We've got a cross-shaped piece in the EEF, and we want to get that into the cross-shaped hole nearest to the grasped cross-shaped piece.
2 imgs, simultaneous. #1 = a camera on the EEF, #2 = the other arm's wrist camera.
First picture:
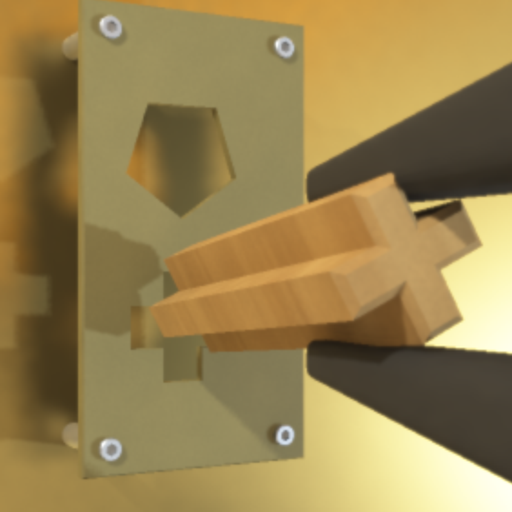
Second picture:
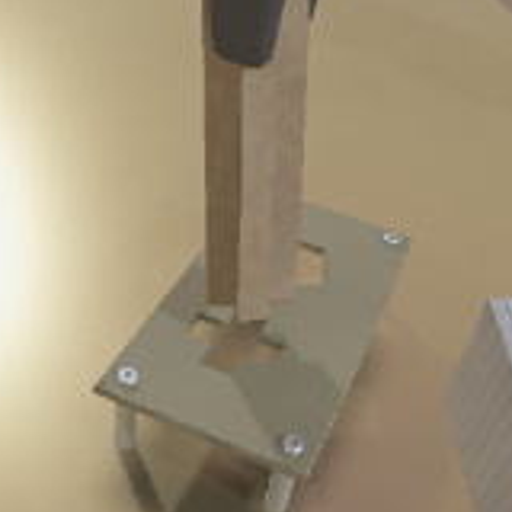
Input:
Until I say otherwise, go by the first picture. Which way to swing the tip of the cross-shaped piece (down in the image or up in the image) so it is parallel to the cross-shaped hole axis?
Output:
Up
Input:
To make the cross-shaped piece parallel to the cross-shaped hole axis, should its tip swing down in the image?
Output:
No
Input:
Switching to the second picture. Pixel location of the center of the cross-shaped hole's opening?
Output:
x=235, y=339
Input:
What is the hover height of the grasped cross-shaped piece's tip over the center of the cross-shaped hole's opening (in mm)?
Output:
8.0 mm
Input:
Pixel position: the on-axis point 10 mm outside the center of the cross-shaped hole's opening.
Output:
x=240, y=307
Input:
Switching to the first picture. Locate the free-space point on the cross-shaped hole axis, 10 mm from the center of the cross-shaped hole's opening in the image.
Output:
x=203, y=328
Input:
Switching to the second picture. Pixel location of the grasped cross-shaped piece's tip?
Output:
x=249, y=299
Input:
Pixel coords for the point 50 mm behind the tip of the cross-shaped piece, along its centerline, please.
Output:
x=254, y=93
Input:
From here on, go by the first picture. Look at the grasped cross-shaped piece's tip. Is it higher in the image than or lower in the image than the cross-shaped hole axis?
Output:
Higher
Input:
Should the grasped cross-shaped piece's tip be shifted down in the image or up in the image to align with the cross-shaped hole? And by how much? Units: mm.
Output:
Down, 5.8 mm
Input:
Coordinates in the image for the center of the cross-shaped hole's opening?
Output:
x=182, y=326
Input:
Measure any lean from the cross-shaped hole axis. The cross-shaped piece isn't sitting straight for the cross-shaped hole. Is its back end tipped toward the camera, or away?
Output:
Toward
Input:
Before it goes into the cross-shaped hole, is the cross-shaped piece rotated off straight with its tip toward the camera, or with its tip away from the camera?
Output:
It's rotated with its tip away from the camera.
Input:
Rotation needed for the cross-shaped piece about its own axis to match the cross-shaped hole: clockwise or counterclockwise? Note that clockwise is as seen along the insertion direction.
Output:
Clockwise
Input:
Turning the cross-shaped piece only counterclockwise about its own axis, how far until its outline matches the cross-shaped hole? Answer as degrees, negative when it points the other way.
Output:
-26
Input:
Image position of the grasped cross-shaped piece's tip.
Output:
x=199, y=298
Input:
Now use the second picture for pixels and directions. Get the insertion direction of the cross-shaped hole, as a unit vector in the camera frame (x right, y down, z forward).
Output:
[-0.03, 0.73, 0.68]
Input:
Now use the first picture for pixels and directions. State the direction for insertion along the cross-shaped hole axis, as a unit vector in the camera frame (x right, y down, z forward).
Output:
[-0.49, 0.00, 0.87]
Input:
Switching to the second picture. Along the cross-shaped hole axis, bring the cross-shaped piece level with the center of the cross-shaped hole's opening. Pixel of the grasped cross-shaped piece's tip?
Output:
x=244, y=324
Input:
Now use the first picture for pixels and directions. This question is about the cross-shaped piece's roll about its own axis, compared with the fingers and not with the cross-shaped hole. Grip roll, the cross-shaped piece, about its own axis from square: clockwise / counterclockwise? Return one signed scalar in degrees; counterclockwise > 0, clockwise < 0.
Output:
26
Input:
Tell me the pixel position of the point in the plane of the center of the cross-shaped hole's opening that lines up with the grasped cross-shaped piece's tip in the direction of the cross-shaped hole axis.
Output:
x=183, y=298
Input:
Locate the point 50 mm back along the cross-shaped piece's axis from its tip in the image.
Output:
x=291, y=281
